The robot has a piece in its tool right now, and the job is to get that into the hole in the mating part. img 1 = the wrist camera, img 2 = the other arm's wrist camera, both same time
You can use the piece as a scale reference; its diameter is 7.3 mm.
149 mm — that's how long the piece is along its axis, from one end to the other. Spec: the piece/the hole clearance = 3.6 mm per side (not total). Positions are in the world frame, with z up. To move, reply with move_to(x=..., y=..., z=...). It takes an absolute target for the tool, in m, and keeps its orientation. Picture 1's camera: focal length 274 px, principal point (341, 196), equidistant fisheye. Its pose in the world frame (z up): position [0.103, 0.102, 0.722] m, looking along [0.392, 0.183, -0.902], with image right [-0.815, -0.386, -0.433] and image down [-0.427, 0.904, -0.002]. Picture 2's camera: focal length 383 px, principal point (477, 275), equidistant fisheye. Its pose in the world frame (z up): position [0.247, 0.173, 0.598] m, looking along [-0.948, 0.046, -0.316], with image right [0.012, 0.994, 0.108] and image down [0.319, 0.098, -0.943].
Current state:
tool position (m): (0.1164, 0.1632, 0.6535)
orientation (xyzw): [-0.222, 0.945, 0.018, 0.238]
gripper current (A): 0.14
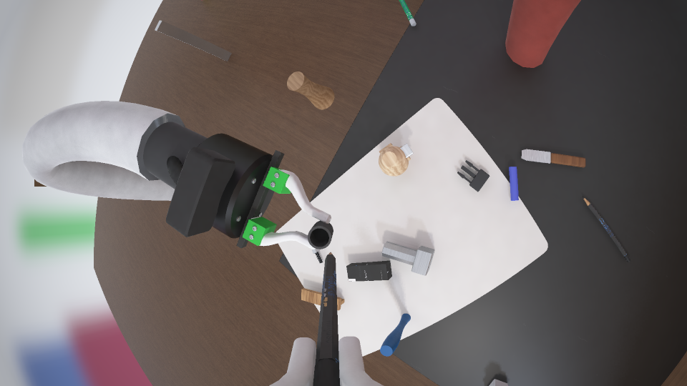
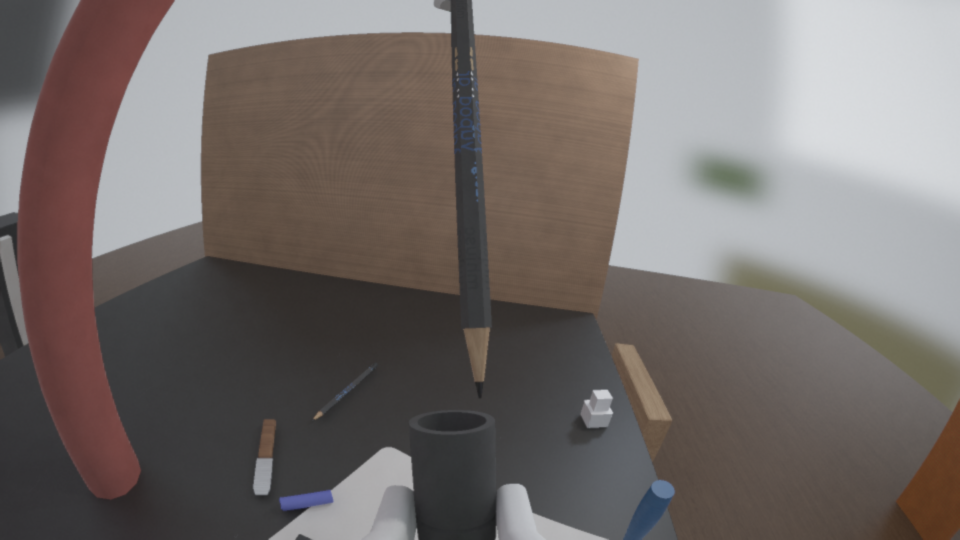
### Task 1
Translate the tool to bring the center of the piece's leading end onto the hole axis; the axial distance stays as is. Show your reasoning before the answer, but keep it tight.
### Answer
Now at (0.1164, 0.1632, 0.6535)
Move by (0.0114, -0.0067, 0.0042)
x: 0.1164 + 0.0114 = 0.1278
y: 0.1632 - 0.0067 = 0.1565
z: 0.6535 + 0.0042 = 0.6577
Final answer: move_to(x=0.1278, y=0.1565, z=0.6577)
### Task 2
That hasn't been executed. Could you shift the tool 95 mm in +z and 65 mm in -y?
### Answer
move_to(x=0.1164, y=0.0982, z=0.7485)
